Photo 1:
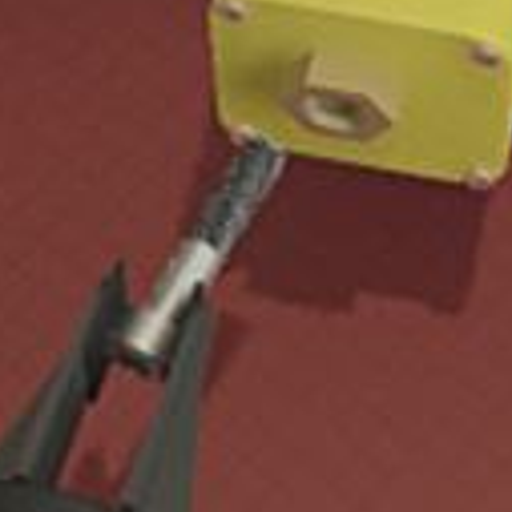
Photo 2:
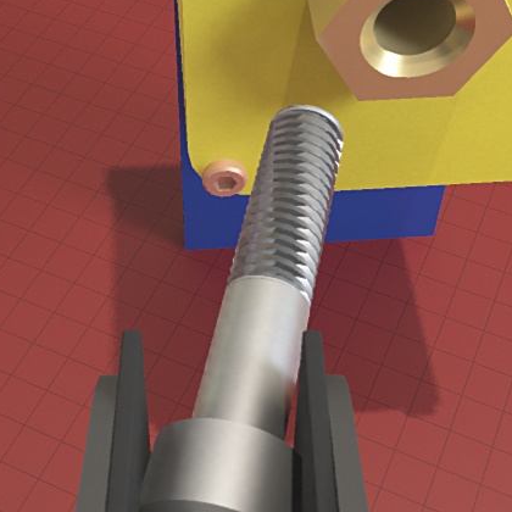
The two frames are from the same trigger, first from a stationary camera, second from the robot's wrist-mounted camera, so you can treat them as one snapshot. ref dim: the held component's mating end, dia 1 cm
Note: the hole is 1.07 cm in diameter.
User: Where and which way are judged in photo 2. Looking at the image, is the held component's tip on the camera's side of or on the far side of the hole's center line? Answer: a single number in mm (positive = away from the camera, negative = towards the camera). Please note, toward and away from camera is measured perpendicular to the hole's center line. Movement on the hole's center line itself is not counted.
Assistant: 6.1

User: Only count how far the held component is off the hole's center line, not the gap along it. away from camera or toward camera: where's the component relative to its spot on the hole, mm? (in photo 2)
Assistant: away from camera, 6.1 mm

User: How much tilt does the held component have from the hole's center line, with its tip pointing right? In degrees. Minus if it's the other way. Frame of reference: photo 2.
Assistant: 16

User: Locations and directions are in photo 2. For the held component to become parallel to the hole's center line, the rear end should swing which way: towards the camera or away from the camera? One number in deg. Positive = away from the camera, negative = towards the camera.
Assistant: 5

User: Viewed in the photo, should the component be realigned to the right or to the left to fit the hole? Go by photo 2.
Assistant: Right

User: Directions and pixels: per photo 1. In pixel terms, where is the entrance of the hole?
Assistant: (336, 114)

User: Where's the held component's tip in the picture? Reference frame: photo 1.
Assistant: (267, 148)

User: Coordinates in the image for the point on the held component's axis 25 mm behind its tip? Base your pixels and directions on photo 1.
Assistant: (209, 241)

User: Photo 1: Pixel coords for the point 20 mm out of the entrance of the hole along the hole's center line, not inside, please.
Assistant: (316, 196)

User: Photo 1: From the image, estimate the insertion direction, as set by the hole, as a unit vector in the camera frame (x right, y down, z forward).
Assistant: [0.19, -0.79, 0.58]

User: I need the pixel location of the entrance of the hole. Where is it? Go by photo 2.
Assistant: (417, 34)

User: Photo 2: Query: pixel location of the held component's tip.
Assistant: (306, 130)

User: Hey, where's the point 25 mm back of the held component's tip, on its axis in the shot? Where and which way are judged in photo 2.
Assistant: (271, 282)

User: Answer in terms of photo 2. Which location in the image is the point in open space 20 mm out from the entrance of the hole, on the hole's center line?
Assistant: (453, 148)

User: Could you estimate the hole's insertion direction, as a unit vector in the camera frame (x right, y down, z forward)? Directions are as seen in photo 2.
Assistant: [-0.07, -0.74, 0.67]

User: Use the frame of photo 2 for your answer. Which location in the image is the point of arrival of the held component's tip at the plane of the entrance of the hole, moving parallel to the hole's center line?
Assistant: (301, 99)

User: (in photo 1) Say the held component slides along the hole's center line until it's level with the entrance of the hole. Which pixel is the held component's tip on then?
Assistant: (273, 124)
